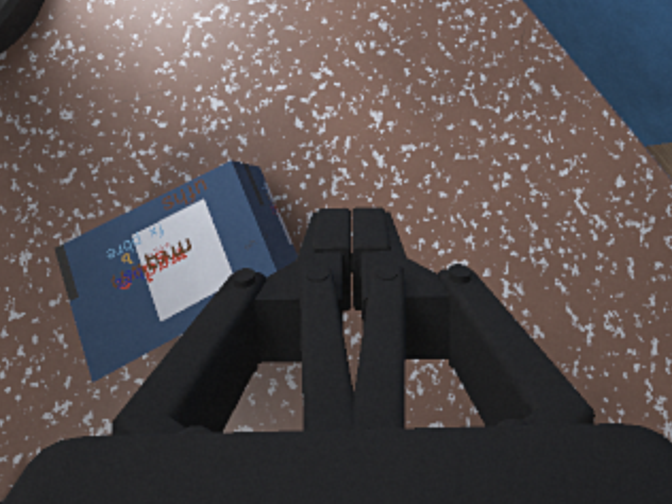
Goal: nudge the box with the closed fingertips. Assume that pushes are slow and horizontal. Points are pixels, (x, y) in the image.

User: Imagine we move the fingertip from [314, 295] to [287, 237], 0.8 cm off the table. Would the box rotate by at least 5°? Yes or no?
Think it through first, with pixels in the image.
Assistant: In the image, it goes mostly up.
The center of mass is at [192, 253]. Projected to the push's height, it's at [207, 247].
The push's line passes right of the center of mass.
Pushing up, right of the center of mass, turns it counterclockwise.
Answer: Yes
